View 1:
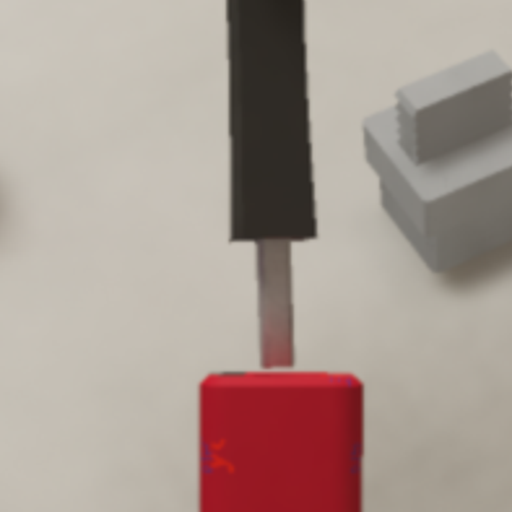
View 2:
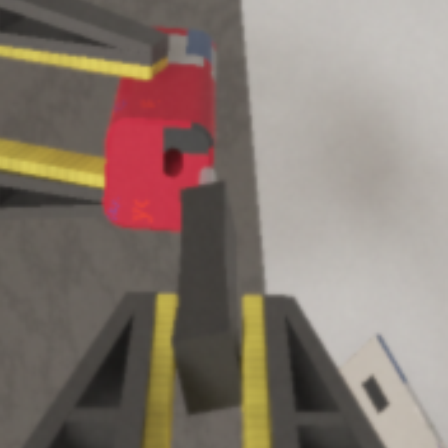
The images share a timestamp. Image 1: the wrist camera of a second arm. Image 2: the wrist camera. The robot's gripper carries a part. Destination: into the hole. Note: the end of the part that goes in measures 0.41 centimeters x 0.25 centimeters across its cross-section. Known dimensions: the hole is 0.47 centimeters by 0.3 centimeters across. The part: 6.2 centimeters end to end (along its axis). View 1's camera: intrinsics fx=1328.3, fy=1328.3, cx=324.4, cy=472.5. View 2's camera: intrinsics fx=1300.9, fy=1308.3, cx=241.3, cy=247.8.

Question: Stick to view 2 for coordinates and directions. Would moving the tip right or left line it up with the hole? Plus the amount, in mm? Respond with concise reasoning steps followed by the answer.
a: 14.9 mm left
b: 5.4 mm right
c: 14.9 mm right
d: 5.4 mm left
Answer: Tip at [208, 179], hole at [172, 162]
Gap along the axis ≈ 0.5 mm
Pushed straight in, it lands at [208, 178]
Its miss has a component of 36.7 px right
Scale that way ≈ 6.75 px/mm
Offset = 36.7 / 6.75 = 5.4 mm
So: d
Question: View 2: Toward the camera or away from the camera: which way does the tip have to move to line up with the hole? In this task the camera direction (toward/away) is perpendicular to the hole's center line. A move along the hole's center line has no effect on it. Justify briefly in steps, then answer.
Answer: View 2: tip at [208, 179], hole at [172, 162]
View 1: tip at [277, 367], hole at [258, 374]
Let g be the gap along the axis, d the offset away from view 2's camera, and s the offset to the right in view 2
s ≈ 5.4 mm
In view 2 it looks 1.9 mm out along the axis: 0.34 g + 0.94 d - 0.04 s = 1.9
In view 1 it looks 0.7 mm out along the axis: 1.0 g + 0.05 s = 0.7
Solving: g = 0.4 mm, d = 2.1 mm
So: Toward
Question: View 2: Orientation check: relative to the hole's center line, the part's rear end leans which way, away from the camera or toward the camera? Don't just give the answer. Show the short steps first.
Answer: Tip at [208, 179]
50 mm back along its center line: [208, 323]
If it were straight, that would be at [205, 336]
The difference has a component of 13.1 px toward the camera
At about 7.92 px/mm, that's 13.1 / 7.92 = 1.7 mm
Its rear end leans asin(1.7 / 50) = 2° that way, so its tip points away from the camera
So: Toward
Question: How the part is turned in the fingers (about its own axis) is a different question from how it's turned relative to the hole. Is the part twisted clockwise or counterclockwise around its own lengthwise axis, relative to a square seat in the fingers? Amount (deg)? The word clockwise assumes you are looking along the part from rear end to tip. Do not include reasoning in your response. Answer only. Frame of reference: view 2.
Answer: 13° counterclockwise
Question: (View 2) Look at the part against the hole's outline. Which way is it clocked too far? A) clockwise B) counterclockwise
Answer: B
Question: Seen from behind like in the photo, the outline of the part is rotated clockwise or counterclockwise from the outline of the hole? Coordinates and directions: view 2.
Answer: counterclockwise
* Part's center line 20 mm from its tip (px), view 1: [271, 190]
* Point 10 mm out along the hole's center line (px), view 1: [258, 282]
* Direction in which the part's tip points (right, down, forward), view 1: [0.03, 0.99, 0.12]
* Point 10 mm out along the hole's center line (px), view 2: [170, 187]
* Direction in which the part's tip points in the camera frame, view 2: [-0.02, -0.37, 0.93]
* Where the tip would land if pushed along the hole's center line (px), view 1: [277, 372]
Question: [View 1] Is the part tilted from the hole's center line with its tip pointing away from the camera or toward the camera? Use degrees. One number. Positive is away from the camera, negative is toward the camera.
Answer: 0
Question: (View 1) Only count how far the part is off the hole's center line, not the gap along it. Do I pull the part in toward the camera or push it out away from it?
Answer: Pull it in toward the camera, 5.4 mm.
